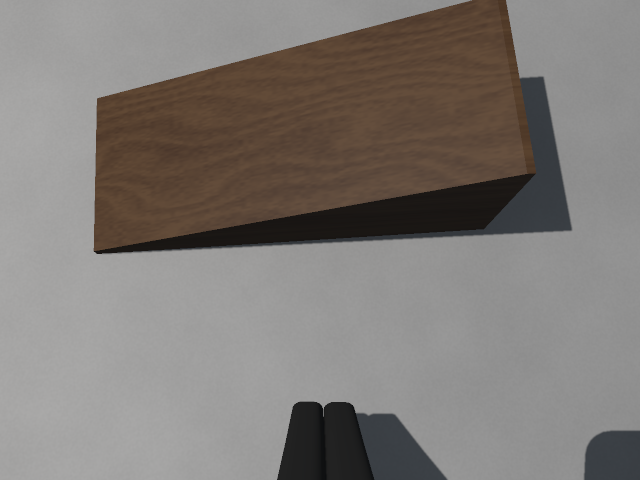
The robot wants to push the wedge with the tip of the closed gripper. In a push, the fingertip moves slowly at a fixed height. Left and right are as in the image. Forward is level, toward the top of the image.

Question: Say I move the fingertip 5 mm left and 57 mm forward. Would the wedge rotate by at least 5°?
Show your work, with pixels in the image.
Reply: The push goes from [322, 421] to [300, 185].
In the image, it goes mostly up.
The center of mass is at [345, 140]. Projected to the push's height, it's at [346, 130].
The push's line passes left of the center of mass.
Pushing up, left of the center of mass, turns it clockwise.
Answer: Yes.

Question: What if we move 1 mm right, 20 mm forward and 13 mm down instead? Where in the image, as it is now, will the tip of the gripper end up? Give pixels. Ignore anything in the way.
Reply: [323, 339]

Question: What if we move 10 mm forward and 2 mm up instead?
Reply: [323, 377]

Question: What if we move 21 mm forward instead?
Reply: [322, 329]
